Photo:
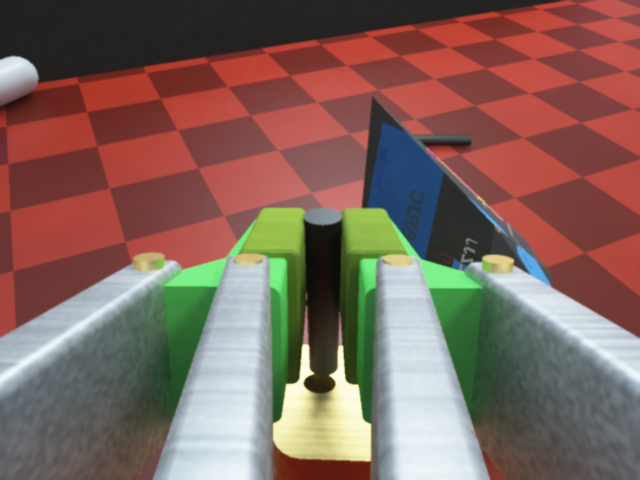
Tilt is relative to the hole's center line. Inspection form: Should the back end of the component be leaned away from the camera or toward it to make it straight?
The back end should be leaned 2° away from the camera.

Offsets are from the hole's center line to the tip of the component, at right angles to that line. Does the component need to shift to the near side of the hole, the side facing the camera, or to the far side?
near

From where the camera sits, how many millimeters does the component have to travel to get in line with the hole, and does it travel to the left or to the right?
1.0 mm, to the left

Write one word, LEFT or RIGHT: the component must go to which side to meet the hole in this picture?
LEFT

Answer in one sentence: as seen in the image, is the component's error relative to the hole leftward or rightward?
Its error is rightward.
